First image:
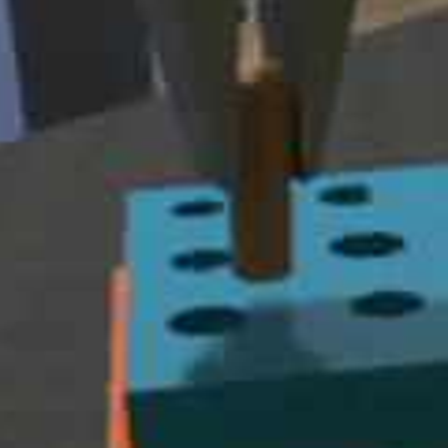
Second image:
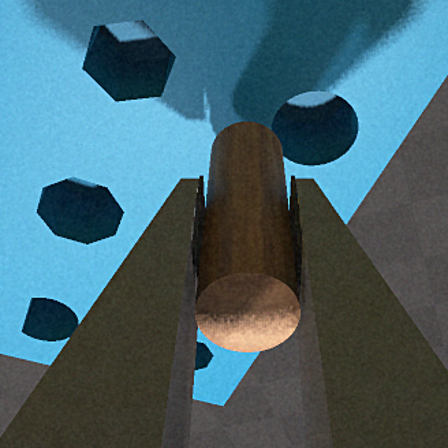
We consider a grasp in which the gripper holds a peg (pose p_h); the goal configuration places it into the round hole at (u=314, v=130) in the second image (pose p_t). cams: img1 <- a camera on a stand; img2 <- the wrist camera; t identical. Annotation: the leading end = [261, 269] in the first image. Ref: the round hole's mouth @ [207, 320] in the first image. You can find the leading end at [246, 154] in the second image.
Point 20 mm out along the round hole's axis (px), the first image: [199, 239]
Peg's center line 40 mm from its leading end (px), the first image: [256, 108]
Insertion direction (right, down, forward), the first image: [0.05, 0.92, 0.39]
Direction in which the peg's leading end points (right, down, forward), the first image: [0.00, 0.87, 0.49]
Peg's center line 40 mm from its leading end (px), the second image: [247, 275]
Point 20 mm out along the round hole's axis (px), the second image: [323, 185]
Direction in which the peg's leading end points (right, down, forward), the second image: [0.00, -0.52, 0.85]
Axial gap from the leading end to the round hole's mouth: 9.2 mm
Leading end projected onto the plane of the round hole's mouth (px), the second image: [246, 130]
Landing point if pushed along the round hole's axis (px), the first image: [265, 306]
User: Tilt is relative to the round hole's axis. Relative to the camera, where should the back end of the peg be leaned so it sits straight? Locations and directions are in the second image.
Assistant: Away from the camera
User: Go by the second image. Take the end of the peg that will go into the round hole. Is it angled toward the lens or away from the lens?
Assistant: Away from the lens
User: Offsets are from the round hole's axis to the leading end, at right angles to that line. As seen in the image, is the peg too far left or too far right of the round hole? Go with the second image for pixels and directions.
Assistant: Too far left
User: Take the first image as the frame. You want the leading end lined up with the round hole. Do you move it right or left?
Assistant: Left
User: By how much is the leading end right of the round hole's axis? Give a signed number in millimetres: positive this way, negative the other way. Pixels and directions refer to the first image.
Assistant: 13.7
